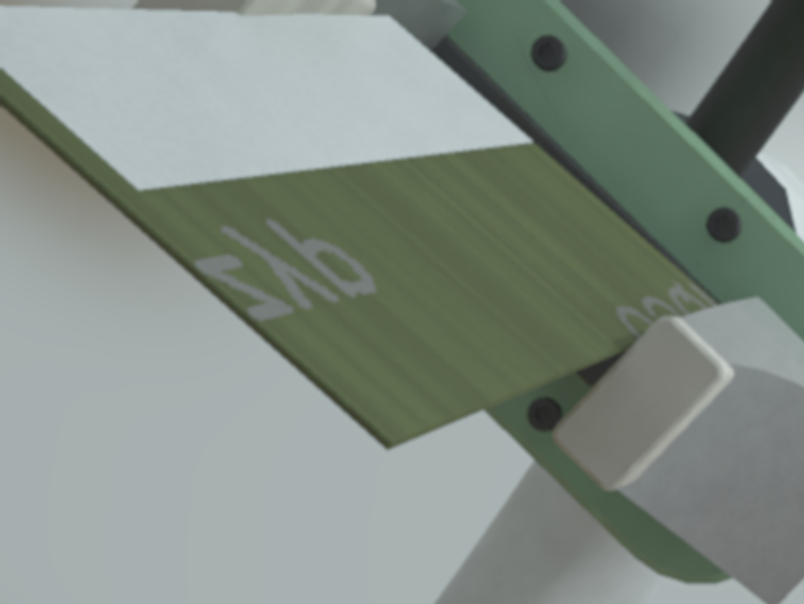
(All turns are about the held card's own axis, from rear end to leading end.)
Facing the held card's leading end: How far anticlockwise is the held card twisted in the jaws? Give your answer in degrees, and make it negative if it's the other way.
+4

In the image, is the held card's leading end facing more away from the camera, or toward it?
Toward
